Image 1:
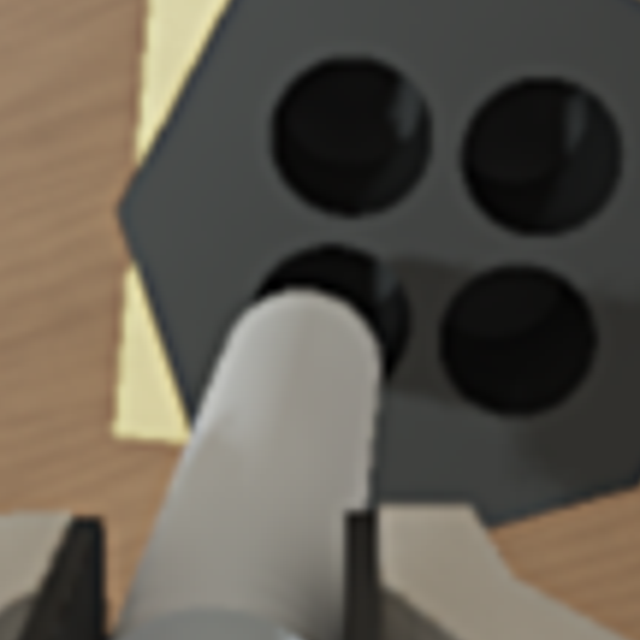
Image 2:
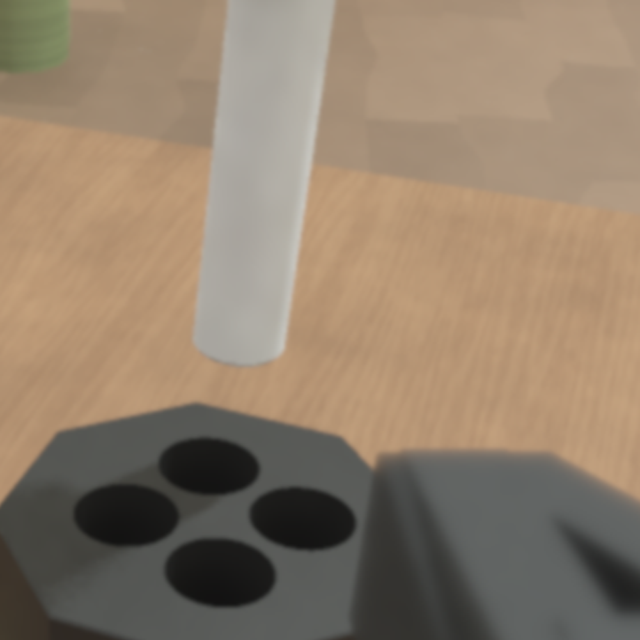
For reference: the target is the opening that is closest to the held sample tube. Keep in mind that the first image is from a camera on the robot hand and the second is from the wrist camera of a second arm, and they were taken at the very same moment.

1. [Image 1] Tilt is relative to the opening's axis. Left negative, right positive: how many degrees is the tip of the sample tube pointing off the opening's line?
3°
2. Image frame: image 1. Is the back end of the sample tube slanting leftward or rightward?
It slants leftward.
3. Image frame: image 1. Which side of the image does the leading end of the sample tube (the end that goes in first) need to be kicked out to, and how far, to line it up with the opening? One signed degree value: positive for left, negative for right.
3°
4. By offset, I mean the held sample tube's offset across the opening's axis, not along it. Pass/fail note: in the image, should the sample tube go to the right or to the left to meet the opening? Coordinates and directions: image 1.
To the right
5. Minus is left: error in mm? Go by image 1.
-3.1 mm
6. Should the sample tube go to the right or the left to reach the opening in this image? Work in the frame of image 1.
The right
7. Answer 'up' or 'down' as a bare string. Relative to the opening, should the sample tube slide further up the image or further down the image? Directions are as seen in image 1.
down
